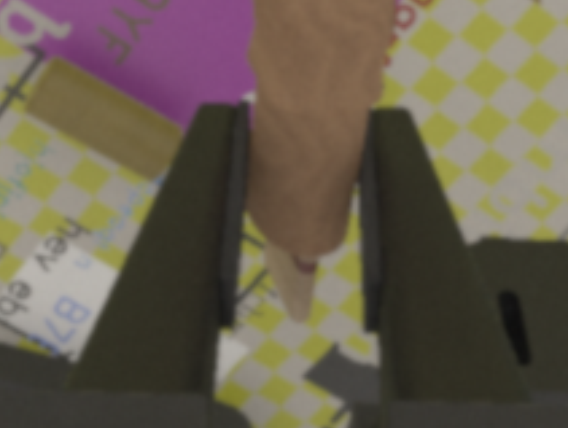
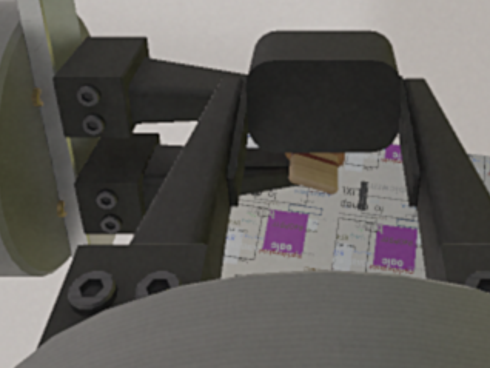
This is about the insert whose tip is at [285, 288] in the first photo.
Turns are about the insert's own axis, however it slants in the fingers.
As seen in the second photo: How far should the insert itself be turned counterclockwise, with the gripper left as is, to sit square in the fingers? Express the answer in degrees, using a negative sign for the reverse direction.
21
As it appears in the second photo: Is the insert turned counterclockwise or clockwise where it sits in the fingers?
Clockwise
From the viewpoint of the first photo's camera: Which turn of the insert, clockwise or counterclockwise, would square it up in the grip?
Clockwise
